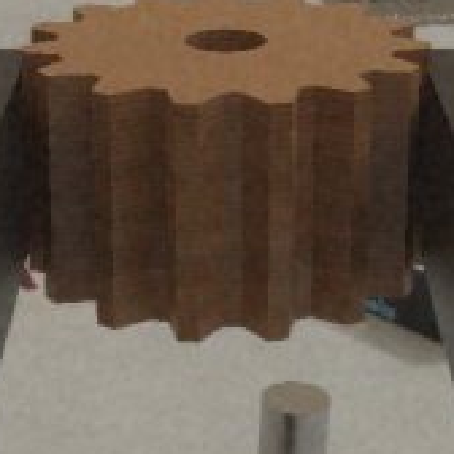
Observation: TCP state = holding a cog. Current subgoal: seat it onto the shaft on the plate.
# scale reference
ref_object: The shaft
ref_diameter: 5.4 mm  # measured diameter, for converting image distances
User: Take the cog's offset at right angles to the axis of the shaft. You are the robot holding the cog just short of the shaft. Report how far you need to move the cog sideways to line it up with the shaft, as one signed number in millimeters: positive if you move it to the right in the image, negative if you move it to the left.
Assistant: +6.1 mm
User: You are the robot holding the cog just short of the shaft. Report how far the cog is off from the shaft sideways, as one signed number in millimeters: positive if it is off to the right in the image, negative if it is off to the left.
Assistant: -6.1 mm
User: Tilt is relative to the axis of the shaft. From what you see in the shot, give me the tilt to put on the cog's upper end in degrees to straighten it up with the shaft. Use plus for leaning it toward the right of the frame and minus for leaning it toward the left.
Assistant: 3°
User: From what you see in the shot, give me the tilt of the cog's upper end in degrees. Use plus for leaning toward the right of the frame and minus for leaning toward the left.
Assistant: -3°
